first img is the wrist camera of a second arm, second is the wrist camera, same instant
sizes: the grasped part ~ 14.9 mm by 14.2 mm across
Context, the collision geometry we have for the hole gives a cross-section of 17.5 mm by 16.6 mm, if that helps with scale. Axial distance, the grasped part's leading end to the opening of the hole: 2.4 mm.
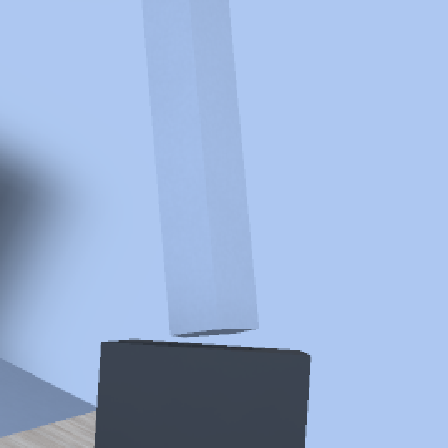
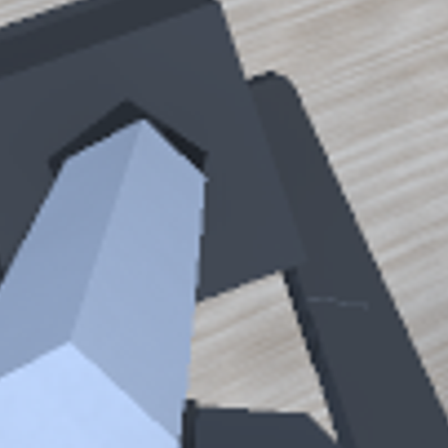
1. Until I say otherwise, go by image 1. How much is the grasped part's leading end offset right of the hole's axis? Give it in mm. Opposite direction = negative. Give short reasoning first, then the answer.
Tip at (213, 332), hole at (212, 346)
Gap along the axis ≈ 2.4 mm
Pushed straight in, it lands at (212, 346)
Its miss has a component of 0.5 px right
Scale that way ≈ 5.91 px/mm
Offset = 0.5 / 5.91 = 0.1 mm
Answer: 0.1
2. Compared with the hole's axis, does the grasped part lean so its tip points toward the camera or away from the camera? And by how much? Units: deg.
Toward, 4 deg
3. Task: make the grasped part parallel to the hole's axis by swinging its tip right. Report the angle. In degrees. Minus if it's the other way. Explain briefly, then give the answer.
Tip at (213, 332)
50 mm back along its center line: (187, 46)
If it were straight, that would be at (232, 37)
The difference has a component of 44.8 px left
At about 5.86 px/mm, that's 44.8 / 5.86 = 7.6 mm
Its rear end leans asin(7.6 / 50) = 9° that way, so its tip points right
Answer: -9
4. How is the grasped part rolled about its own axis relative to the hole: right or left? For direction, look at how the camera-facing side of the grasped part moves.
Left
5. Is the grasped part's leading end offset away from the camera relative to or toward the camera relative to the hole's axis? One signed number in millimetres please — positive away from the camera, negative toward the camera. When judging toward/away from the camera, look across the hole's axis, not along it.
-0.5
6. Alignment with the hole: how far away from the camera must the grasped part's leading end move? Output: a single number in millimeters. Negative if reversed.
0.5
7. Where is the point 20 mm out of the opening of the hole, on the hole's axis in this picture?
(219, 229)
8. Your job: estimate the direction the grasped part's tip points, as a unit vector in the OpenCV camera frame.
[0.09, 0.99, -0.06]
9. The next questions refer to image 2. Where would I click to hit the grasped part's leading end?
(133, 190)
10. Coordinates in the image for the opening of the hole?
(128, 182)
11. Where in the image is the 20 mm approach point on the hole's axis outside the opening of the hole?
(152, 218)
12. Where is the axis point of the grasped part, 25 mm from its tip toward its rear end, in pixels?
(120, 235)
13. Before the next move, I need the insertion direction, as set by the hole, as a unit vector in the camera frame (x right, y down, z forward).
[-0.18, -0.11, 0.98]
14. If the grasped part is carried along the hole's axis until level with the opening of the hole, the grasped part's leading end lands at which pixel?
(130, 186)
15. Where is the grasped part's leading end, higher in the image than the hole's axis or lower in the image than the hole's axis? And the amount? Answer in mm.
Lower, 0.5 mm
